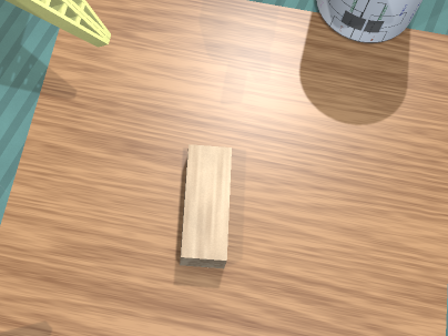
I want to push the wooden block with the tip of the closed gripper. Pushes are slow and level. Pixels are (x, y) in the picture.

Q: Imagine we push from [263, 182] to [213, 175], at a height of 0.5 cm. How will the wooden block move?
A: It slides, and turns counterclockwise by about 35° (seen from above).
